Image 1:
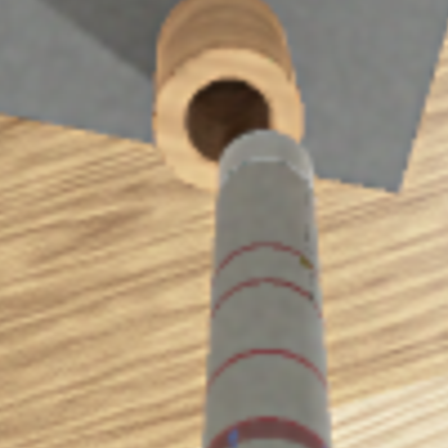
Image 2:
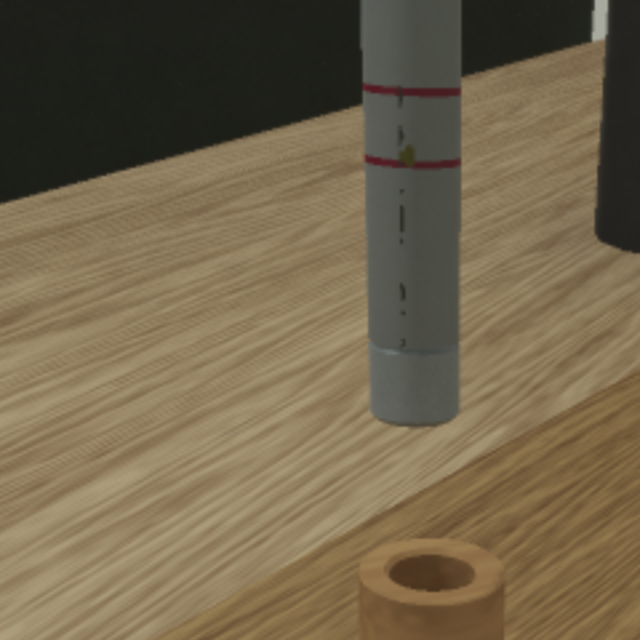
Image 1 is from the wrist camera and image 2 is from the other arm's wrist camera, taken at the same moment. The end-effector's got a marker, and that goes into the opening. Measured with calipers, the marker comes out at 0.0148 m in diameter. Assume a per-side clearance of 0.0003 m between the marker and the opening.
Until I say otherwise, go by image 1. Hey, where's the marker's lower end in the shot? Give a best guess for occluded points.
(265, 172)
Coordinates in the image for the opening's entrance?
(228, 123)
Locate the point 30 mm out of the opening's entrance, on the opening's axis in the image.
(233, 179)
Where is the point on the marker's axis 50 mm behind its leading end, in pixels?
(266, 328)
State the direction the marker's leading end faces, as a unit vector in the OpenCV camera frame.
[0.06, -0.54, 0.84]
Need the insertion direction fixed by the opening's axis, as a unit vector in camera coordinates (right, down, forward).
[0.02, -0.47, 0.88]
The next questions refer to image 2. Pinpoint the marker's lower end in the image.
(415, 416)
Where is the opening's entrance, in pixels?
(432, 569)
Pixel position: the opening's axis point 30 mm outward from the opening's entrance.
(434, 409)
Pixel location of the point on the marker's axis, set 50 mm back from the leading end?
(412, 96)
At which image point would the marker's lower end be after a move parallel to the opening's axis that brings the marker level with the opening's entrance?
(414, 578)
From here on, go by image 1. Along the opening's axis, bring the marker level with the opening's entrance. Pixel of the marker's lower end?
(256, 116)
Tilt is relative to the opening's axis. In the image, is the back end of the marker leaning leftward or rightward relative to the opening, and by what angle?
Leftward, 3°
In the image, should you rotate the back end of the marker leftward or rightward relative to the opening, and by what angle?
Rightward, 3°
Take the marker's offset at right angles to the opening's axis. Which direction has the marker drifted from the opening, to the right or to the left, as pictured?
It has drifted to the right.
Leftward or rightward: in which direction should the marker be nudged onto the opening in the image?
Leftward
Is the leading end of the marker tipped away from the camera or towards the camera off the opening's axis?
towards
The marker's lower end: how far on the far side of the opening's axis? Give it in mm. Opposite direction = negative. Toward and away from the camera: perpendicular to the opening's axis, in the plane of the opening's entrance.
-0.6
